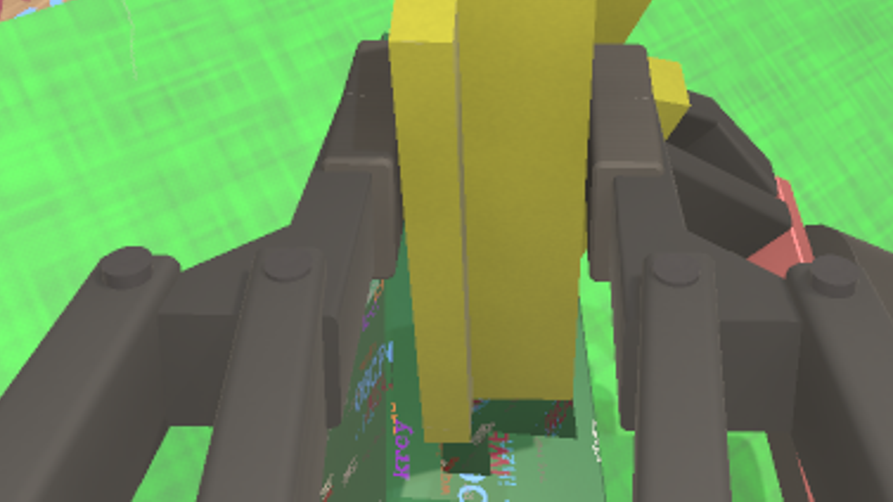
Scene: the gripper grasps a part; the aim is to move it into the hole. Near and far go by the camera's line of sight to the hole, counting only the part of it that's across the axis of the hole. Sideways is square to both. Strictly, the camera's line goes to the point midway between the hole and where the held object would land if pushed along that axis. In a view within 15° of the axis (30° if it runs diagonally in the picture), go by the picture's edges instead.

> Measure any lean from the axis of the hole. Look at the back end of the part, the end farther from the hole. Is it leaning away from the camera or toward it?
Toward it
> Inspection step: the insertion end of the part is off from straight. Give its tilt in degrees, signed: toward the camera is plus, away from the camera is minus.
-13°
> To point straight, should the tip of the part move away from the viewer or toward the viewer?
toward
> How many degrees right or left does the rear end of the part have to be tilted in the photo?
17° right.
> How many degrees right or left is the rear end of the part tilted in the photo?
17° left.
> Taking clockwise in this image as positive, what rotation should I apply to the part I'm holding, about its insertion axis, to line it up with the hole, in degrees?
-7°
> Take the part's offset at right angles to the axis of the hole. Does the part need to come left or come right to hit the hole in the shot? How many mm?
Right, 3.6 mm
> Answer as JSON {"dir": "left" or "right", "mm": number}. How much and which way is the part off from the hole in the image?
{"dir": "left", "mm": 3.6}
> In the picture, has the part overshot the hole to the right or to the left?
It has overshot to the left.
